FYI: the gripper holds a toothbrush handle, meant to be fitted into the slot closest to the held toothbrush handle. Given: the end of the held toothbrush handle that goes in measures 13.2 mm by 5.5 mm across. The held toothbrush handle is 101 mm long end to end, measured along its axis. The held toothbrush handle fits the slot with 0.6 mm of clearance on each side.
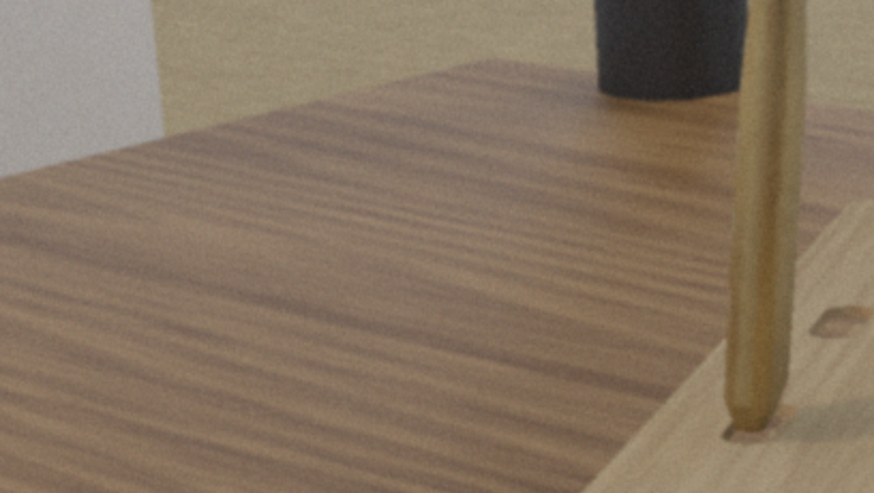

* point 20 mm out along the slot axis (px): (752, 251)
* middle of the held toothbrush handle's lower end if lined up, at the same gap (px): (759, 413)
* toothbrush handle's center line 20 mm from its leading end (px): (764, 249)
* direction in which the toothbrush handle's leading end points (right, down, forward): [-0.06, 0.96, 0.27]
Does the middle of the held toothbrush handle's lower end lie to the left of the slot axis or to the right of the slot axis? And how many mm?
1 mm left
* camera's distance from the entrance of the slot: 30.4 cm
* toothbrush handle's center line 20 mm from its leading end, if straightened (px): (746, 248)
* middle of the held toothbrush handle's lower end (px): (754, 421)
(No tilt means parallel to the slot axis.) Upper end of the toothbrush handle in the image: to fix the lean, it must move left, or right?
left
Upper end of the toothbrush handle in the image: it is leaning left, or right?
right
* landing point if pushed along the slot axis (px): (755, 431)
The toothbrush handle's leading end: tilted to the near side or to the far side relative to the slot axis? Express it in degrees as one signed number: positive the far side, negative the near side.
1
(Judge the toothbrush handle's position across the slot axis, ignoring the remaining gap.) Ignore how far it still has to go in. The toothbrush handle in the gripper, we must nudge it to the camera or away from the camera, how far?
Away from the camera, 3 mm.
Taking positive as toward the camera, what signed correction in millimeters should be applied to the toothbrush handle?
-3 mm
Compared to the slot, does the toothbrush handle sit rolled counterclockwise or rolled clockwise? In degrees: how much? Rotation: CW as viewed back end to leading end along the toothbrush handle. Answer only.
2 degrees counterclockwise
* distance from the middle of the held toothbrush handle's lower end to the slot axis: 3 mm
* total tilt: 6 degrees
